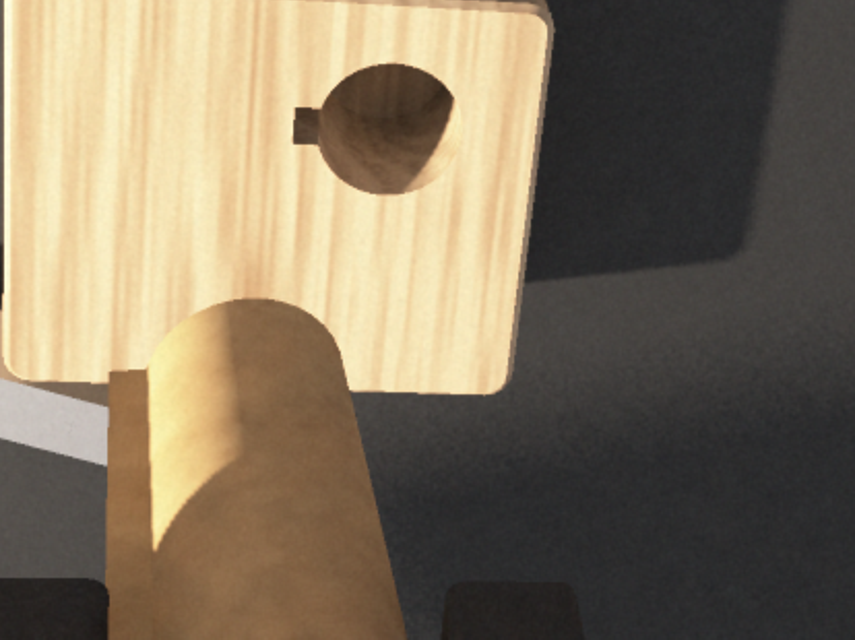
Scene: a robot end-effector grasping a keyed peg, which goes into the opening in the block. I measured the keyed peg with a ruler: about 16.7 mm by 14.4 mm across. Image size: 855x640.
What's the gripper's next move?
Swing the keyed peg's back end 8° left, pivoting on its tip. Move the keyed peg 0.0118 m right and 0.0011 m away from the camera. Then slide it straight in.
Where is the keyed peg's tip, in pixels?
[244, 385]
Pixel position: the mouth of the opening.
[389, 130]
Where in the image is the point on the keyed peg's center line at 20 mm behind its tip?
[270, 594]
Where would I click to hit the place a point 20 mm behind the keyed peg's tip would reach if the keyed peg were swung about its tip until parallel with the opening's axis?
[222, 595]
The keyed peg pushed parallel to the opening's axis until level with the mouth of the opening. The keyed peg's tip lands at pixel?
[272, 120]
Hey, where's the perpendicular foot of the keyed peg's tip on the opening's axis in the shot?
[407, 395]
